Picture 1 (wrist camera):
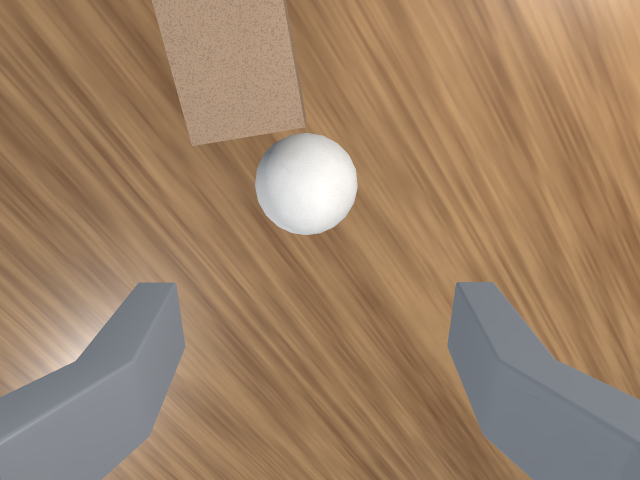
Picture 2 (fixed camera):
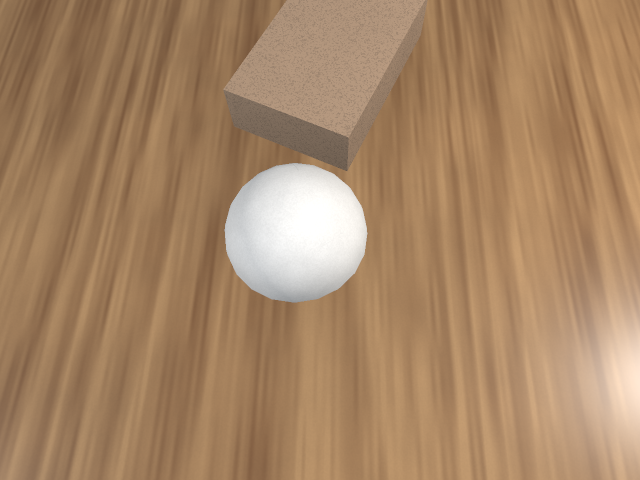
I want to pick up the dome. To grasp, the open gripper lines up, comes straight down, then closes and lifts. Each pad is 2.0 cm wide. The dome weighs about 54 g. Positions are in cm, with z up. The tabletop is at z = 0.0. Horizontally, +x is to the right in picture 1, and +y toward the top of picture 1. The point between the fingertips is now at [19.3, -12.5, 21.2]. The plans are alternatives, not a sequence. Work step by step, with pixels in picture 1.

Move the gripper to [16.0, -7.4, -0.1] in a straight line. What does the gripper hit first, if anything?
Path of the gripper's tip: [316, 316] to [261, 52]
Height above the table: 21.2 cm to -0.1 cm
After 19.0 cm, a finger hits the sponge at [190, 87].
Answer: The sponge

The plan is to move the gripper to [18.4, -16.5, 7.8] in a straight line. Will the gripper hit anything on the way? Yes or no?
Path of the gripper's tip: [316, 316] to [300, 240]
Height above the table: 21.2 cm to 7.8 cm
Nothing is in the way.
Answer: No
